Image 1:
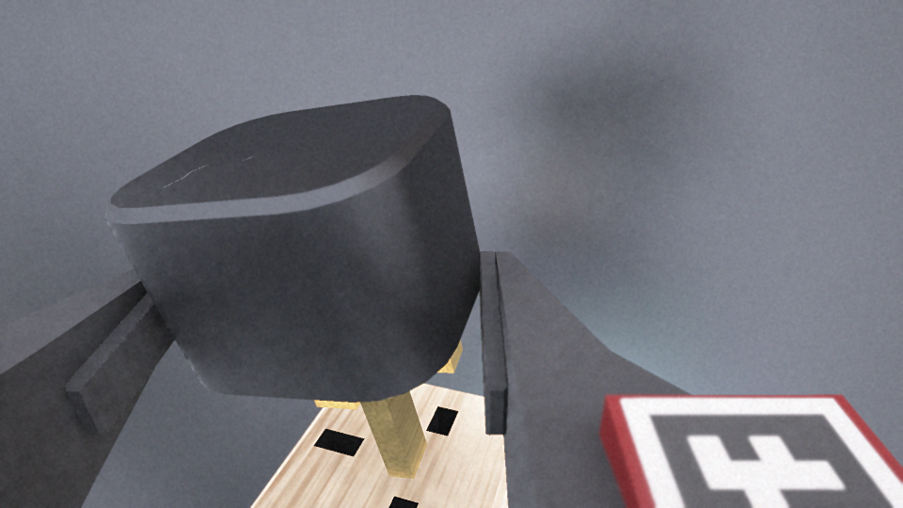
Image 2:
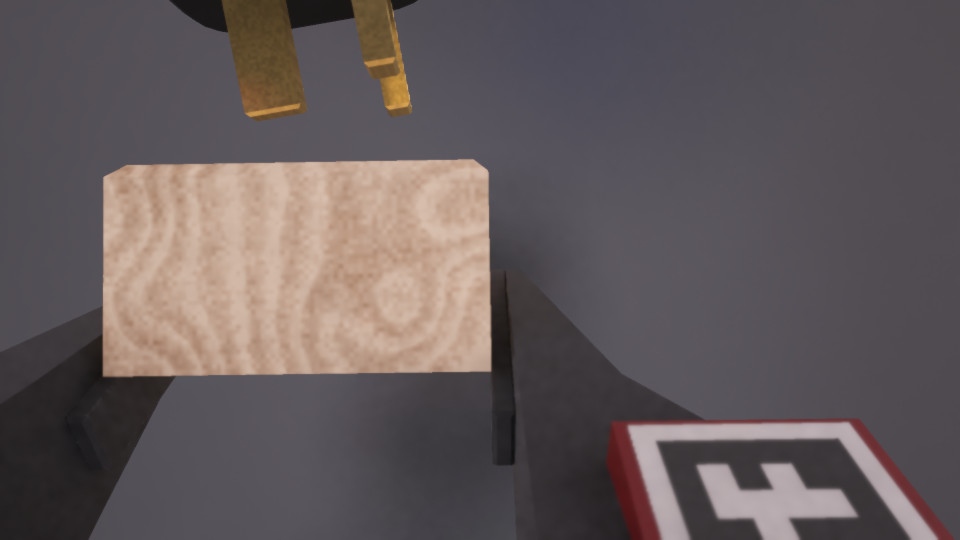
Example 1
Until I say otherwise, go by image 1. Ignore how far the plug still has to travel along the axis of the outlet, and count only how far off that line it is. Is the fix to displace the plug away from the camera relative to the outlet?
Yes

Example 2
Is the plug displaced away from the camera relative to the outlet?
No

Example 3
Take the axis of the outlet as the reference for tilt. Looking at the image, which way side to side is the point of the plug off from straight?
Right

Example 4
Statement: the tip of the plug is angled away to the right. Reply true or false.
true

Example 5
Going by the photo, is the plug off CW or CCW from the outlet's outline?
It's off 3° CCW.

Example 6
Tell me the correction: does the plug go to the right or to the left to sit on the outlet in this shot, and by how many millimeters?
To the left, 1.9 millimeters

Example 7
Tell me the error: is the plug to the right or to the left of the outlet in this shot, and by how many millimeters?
To the right, 1.9 millimeters
